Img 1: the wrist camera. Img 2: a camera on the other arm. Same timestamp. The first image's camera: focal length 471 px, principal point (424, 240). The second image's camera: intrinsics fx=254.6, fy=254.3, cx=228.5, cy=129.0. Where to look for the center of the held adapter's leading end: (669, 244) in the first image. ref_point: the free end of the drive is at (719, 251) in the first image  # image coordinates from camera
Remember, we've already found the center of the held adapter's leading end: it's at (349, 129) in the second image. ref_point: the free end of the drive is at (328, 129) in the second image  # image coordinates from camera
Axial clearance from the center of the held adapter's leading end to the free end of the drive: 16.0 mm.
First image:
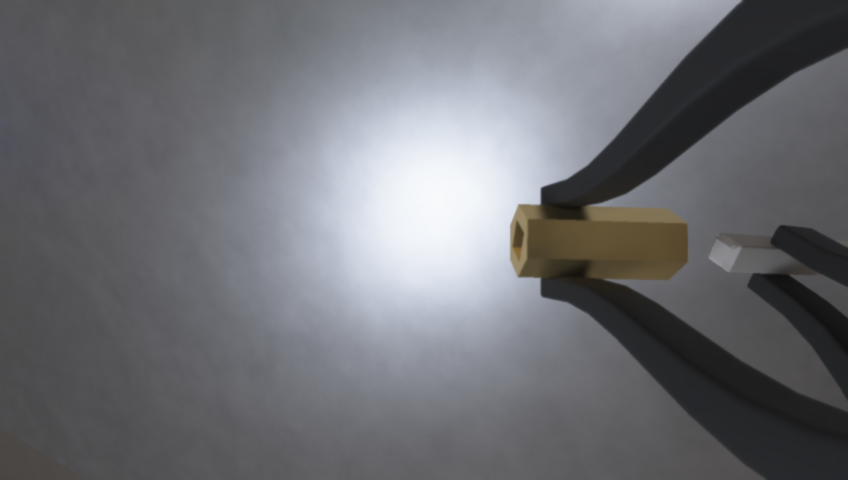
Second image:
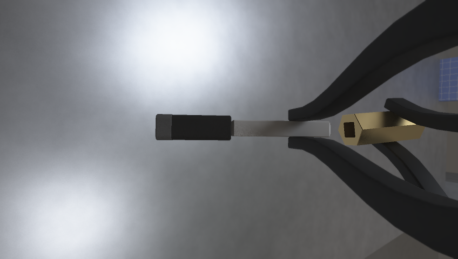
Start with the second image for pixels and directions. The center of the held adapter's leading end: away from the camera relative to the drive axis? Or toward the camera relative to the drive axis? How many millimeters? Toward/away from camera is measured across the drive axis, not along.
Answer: Away, 3.6 mm
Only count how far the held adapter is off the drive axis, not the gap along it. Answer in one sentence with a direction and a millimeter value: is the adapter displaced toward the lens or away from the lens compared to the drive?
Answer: It is displaced 3.6 mm away from the lens.
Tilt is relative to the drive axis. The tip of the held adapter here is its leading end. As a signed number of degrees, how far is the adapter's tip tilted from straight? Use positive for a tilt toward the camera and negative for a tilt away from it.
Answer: +7°
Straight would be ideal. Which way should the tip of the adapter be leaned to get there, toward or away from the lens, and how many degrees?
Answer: Away from the lens, 7°
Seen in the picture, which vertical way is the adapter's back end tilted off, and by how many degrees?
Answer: Up, 5°
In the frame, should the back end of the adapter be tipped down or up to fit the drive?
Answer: down
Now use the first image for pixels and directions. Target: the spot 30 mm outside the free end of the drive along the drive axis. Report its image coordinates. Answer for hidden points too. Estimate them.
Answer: (637, 247)
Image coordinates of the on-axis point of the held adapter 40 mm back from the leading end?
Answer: (544, 241)
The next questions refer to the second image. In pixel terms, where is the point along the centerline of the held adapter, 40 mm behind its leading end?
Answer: (400, 125)
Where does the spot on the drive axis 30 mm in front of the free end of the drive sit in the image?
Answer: (373, 130)
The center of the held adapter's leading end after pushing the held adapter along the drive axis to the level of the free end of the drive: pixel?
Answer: (325, 129)
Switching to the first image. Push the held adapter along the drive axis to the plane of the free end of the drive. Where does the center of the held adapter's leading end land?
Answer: (711, 246)
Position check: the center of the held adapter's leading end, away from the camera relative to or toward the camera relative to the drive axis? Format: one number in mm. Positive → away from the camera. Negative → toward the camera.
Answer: 3.3
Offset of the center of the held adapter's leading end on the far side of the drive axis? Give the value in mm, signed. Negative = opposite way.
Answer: 3.3
